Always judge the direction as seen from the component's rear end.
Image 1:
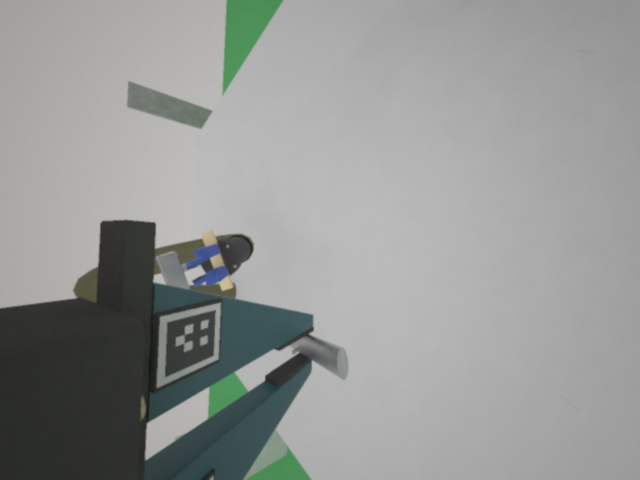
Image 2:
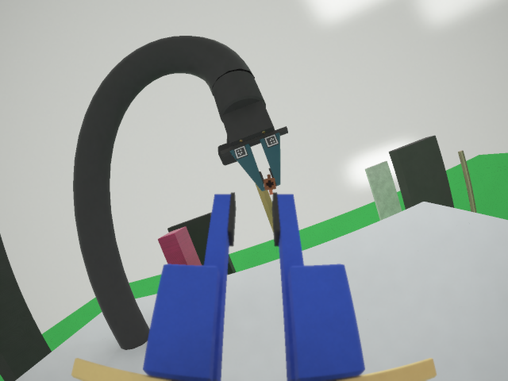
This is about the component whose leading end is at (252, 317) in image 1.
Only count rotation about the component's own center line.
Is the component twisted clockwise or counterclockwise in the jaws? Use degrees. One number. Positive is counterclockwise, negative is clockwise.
13

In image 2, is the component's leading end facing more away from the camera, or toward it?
toward

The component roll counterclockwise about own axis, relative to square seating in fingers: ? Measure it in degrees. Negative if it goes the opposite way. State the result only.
13

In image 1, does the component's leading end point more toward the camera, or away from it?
away
